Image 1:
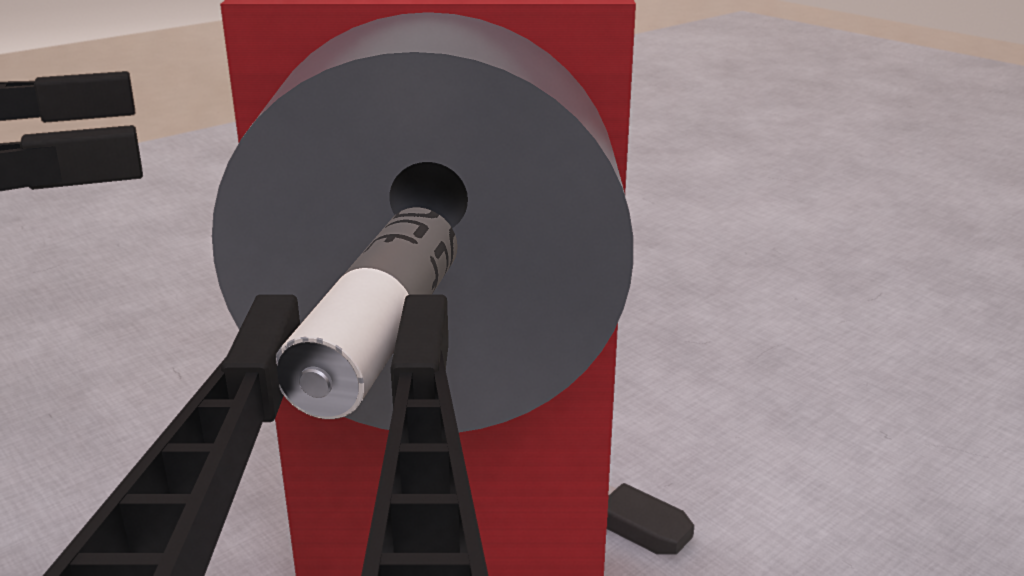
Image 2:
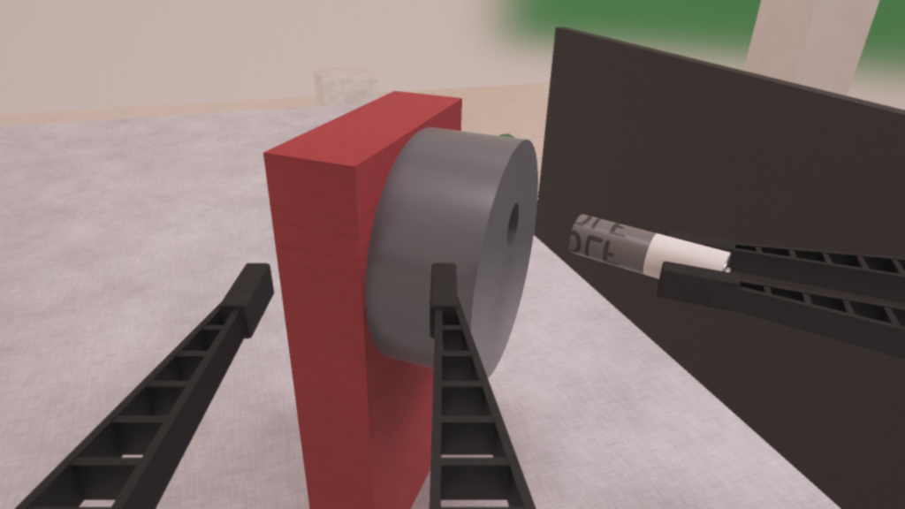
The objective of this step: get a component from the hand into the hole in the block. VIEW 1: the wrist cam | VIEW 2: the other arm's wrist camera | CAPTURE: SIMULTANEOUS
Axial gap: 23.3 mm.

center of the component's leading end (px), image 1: [422, 241]
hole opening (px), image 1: [428, 199]
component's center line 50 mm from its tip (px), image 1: [317, 380]
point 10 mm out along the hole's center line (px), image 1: [425, 217]
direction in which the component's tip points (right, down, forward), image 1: [0.23, -0.45, 0.86]
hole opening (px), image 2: [513, 224]
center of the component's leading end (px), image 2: [576, 233]
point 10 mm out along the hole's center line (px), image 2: [539, 229]
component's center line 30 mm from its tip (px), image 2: [660, 256]
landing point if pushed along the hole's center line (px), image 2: [513, 222]
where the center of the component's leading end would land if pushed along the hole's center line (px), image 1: [430, 195]

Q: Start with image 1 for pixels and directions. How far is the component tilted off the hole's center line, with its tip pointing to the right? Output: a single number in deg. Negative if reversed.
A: 12.9

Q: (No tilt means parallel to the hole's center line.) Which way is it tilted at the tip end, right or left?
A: right

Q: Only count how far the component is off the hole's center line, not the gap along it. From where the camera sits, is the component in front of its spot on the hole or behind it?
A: in front

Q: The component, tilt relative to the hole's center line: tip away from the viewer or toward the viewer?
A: toward

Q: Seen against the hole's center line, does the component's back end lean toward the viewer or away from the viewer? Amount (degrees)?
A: away, 3.1 degrees
